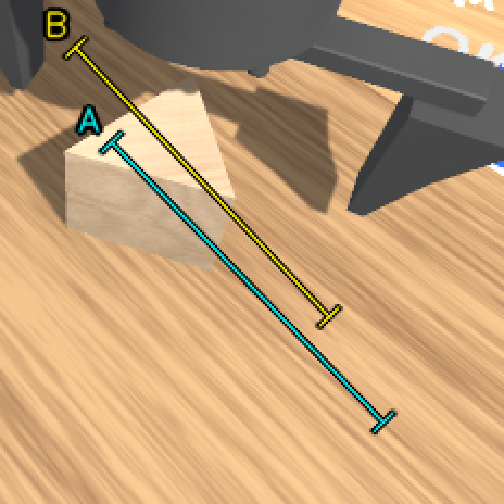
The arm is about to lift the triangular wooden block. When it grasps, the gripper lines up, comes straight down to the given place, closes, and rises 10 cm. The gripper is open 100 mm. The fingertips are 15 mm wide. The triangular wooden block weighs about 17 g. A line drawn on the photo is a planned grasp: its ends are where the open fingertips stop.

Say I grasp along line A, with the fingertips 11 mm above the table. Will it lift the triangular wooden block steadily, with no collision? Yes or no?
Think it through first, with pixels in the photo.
Open fingertips: (111, 142) and (383, 422)
Way in: clear.
The fingers overlap it by 27 mm from their tips.
Width at the pads: 35 mm
Once gripped, the pads press on it head-on.
Weight: about 17 g
Center of mass: (157, 181), 7 mm horizontally from the middle of where it's gripped
The pads can hold that.
Answer: Yes
